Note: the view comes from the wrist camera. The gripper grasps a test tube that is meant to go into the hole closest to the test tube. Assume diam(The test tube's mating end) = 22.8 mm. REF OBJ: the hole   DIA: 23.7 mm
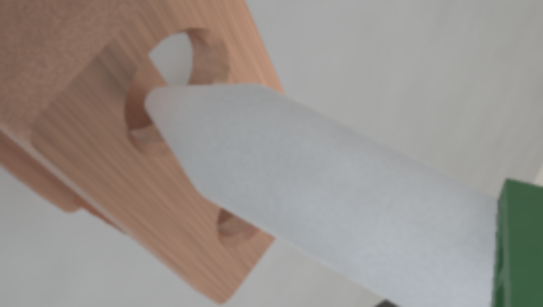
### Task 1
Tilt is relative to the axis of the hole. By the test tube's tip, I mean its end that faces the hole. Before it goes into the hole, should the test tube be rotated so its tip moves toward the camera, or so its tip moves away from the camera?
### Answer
It should be rotated so its tip moves toward the camera.
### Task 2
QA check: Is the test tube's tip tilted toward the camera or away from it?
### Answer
The tip is tilted 8.3° away from the camera.
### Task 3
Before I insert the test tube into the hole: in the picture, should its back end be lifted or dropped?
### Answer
Dropped
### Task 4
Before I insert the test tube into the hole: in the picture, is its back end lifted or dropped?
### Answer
Lifted
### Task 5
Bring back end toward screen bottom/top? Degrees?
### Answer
Toward screen bottom, 1.6°
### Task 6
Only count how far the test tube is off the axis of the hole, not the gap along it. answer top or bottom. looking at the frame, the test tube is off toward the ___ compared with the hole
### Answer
bottom
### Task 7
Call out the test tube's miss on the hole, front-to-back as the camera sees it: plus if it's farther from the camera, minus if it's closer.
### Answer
-6.8 mm
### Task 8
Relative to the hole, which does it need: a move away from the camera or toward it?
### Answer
away
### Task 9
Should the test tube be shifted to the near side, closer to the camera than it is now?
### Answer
No
